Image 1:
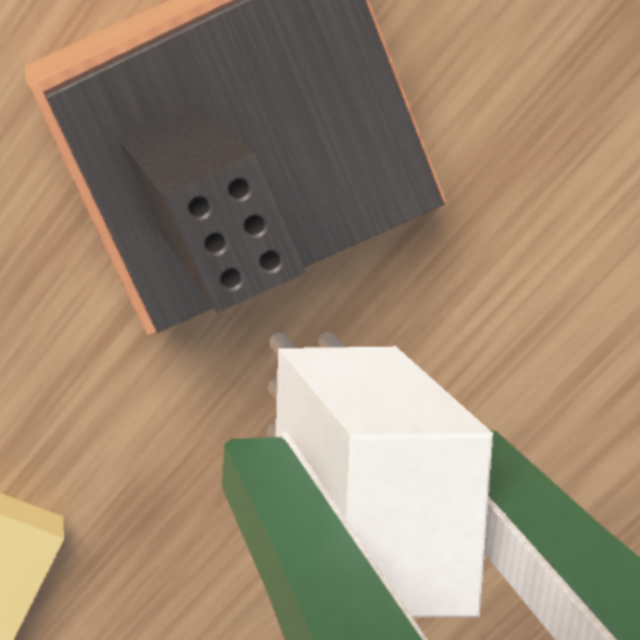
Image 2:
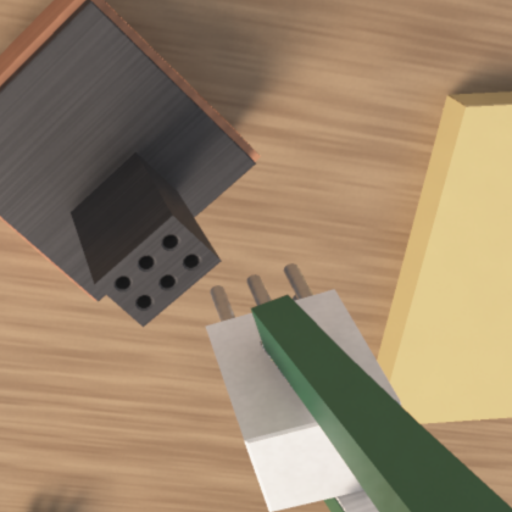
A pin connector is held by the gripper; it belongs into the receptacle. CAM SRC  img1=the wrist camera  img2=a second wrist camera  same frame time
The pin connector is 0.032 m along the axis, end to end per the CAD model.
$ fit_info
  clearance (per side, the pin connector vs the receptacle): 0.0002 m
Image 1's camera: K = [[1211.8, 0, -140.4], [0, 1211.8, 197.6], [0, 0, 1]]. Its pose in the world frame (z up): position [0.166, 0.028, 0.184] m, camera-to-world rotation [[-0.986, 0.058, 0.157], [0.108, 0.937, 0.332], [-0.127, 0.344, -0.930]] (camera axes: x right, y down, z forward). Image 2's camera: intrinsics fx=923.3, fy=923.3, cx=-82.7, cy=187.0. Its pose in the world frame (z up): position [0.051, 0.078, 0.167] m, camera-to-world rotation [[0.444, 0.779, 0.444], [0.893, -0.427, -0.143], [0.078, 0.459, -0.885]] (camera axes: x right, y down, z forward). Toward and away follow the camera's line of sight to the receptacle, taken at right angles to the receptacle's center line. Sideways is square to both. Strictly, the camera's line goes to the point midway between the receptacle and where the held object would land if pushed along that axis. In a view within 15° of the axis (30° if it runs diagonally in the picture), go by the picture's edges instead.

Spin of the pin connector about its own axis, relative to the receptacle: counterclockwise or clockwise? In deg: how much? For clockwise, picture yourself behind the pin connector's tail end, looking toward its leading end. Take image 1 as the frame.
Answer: 24° clockwise

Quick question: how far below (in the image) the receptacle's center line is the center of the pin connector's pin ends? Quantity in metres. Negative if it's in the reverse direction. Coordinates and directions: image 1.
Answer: +0.0109

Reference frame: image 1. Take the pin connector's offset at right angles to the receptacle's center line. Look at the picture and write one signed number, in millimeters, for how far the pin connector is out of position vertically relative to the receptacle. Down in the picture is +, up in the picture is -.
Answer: +10.9 mm

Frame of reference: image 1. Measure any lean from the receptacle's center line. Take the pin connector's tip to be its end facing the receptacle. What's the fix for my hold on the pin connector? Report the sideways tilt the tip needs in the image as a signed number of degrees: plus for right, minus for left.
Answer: -3°

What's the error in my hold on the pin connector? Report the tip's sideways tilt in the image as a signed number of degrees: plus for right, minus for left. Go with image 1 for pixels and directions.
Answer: 3°

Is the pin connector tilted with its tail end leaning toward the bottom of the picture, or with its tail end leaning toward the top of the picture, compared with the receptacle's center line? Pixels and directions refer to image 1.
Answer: up
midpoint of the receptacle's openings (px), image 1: x=235, y=234
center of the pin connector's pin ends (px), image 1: x=301, y=386
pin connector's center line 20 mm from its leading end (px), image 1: x=365, y=464
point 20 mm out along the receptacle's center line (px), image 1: x=290, y=296
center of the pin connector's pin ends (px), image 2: x=258, y=295
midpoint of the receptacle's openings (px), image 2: x=157, y=273
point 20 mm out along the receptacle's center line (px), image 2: x=189, y=339
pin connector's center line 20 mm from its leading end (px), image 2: x=300, y=387
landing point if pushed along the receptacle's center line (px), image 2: x=220, y=237
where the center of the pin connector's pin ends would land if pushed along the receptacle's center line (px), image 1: x=250, y=319

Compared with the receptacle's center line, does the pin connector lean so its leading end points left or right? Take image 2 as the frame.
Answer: right

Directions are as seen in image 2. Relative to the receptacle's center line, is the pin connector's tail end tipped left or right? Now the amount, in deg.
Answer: 5° left

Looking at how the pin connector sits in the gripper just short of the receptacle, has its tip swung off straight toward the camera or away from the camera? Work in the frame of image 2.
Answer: Its tip has swung 2° toward the camera.

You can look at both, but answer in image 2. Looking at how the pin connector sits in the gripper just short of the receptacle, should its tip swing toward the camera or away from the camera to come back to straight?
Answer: Its tip should swing 2° away from the camera.
